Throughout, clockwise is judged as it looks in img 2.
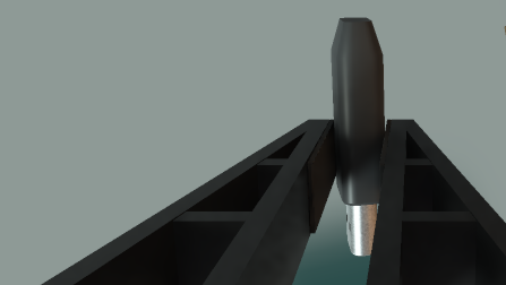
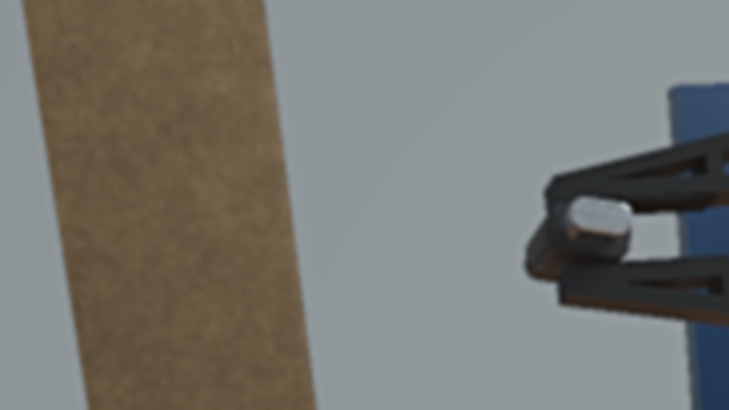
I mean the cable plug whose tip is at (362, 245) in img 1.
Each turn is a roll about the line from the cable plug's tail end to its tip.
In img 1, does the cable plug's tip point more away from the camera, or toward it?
away
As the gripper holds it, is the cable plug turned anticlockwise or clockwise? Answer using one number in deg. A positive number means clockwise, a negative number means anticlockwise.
13
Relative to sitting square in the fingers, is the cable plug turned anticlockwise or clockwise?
clockwise
